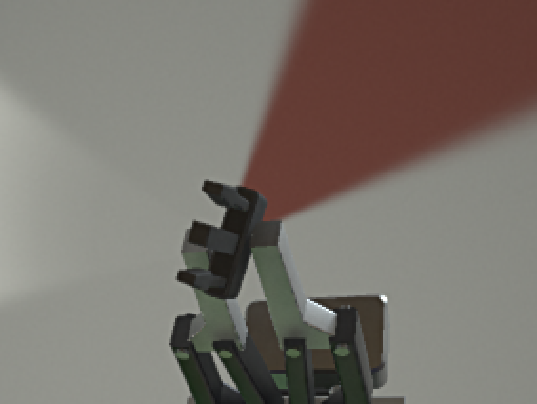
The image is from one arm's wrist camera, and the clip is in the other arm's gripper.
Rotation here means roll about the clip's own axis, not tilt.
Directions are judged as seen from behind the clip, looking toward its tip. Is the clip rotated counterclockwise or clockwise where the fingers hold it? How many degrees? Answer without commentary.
counterclockwise, 20 degrees

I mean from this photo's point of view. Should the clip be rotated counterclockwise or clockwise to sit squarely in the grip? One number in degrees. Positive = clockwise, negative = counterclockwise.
-20
